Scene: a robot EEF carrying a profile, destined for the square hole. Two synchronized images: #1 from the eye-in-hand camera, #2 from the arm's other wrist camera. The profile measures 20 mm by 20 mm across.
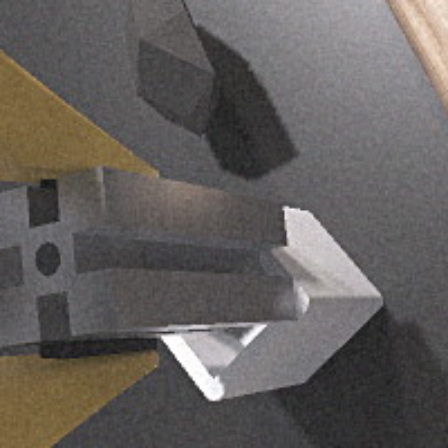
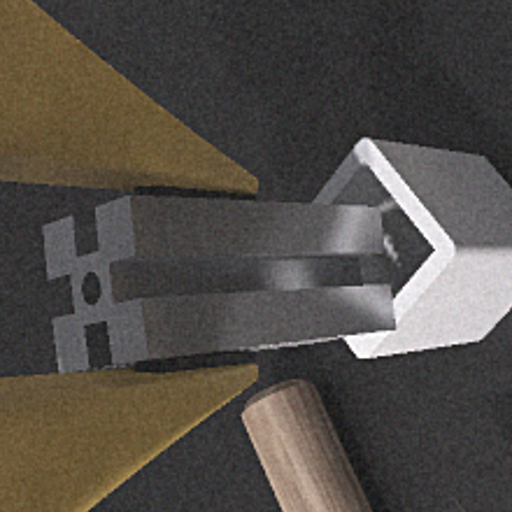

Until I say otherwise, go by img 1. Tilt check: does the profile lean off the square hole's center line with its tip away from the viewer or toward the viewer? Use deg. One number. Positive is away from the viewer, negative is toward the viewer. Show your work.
If it were straight, the profile would be seen about 29° from end-on
It's seen about 29° from end-on
Its tail end leans 29 - 29 = 0°
So: 0

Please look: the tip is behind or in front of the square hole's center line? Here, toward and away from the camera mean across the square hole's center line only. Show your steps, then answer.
Img 1: tip at (238, 270), square hole at (215, 297)
Img 2: tip at (340, 277), square hole at (362, 248)
Let g be the gap along the axis, d the offset away from img 1's camera, and s the offset downward in img 1
s ≈ -4.8 mm
In img 1 it looks -4.0 mm out along the axis: 0.5 g + 0.87 d + 0.02 s = -4.0
In img 2 it looks 3.7 mm out along the axis: 0.62 g - 0.79 d = 3.7
Solving: g = 0.1 mm, d = -4.6 mm
So: In front

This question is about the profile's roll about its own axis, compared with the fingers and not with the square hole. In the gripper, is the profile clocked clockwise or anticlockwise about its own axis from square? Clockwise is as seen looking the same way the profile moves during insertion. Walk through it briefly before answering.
Across its tip, its midline runs from (232, 213) to (246, 327)
Square in the fingers, that would run from (239, 212) to (238, 328)
So it's rolled about 9° anticlockwise
So: Anticlockwise

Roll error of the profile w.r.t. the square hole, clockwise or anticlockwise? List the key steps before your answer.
Across its tip, its midline runs from (232, 213) to (246, 327)
Matched to the square hole, that would run from (205, 228) to (273, 313)
So it's rolled about 34° clockwise
So: Clockwise
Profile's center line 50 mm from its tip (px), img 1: (54, 259)
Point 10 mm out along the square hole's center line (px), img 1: (186, 297)
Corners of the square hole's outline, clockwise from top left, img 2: (364, 160), (435, 249), (362, 336), (297, 247)
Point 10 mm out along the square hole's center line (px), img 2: (323, 248)
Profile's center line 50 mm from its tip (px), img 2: (100, 288)
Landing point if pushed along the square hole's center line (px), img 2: (341, 277)
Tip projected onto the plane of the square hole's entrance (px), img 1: (239, 270)

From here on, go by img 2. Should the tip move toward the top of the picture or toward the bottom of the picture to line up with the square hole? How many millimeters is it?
Up, 4.7 mm

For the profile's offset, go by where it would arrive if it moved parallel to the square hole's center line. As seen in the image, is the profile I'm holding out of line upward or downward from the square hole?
downward
